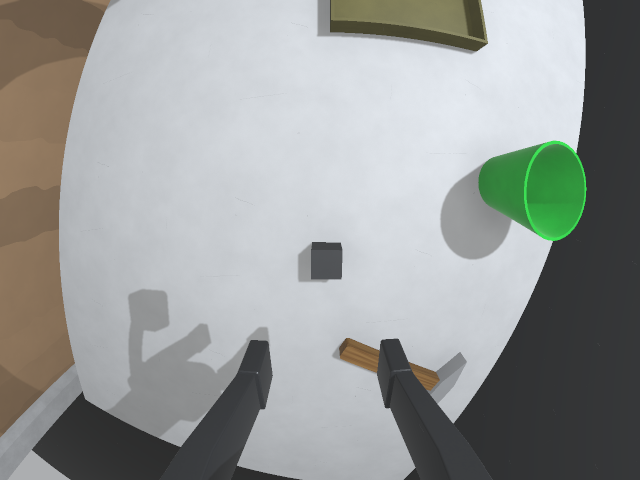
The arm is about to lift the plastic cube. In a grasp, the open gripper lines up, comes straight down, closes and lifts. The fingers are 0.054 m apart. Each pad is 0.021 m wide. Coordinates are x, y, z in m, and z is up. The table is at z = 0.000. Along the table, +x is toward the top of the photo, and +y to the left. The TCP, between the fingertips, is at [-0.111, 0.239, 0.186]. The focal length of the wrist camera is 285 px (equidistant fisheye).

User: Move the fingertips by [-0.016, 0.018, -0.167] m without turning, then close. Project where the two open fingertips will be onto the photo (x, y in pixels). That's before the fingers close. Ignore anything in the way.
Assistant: [280, 272] and [331, 272]

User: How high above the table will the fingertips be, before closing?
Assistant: 0.019 m

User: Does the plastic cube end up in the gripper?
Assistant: No

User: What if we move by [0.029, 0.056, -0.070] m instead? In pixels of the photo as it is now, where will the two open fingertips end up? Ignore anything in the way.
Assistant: [209, 260] and [282, 260]

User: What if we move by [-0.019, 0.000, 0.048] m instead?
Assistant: [258, 460] and [390, 459]
